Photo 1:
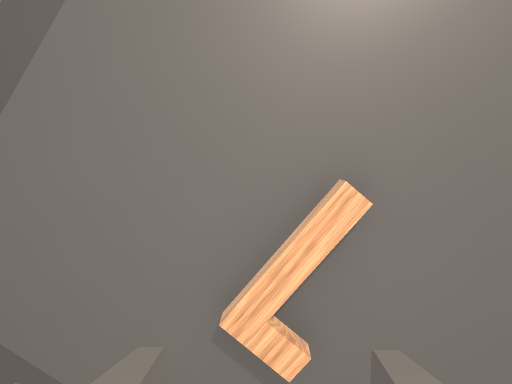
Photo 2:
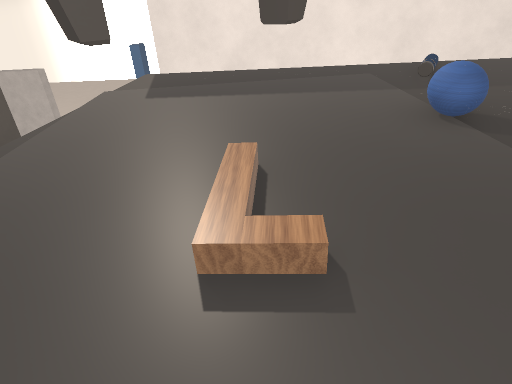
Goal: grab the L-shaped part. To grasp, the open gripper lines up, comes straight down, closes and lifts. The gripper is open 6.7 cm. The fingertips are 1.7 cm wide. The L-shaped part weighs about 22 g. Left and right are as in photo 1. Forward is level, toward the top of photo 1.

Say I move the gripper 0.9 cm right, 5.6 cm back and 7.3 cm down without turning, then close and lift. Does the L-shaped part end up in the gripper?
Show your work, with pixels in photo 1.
Open fingertips: [223, 380] and [342, 382]
Their height above the table: 1.0 cm
Way in: clear.
The fingers overlap it by 0.5 cm from their tips.
They meet a corner or a slope.
That's too steep for friction to hold.
Answer: No
